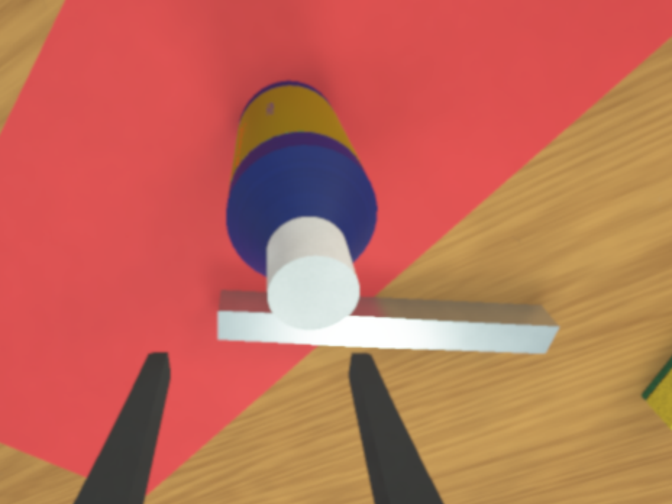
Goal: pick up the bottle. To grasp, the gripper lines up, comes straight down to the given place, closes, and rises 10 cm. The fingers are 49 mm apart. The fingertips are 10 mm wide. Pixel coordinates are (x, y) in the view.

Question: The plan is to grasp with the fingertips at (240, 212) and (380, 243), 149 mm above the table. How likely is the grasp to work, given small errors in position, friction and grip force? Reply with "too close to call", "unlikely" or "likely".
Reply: too close to call
